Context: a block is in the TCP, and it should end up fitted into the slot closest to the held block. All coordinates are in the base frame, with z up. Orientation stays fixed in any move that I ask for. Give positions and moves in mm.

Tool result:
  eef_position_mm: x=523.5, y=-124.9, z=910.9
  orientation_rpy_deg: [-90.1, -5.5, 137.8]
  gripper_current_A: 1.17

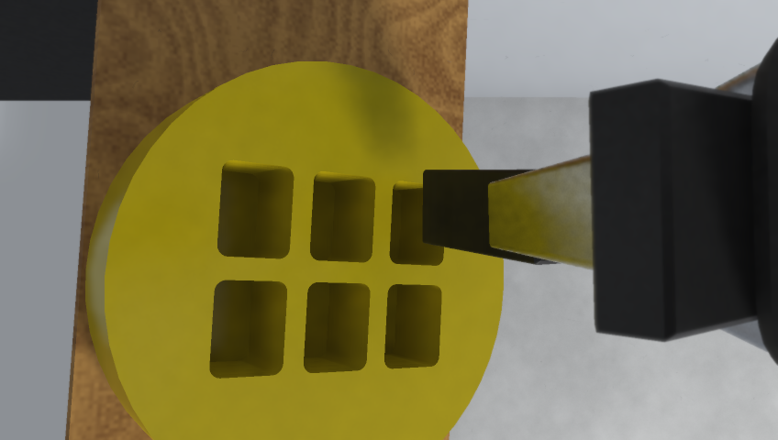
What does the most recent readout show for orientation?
[-90.1, -5.5, 137.8]
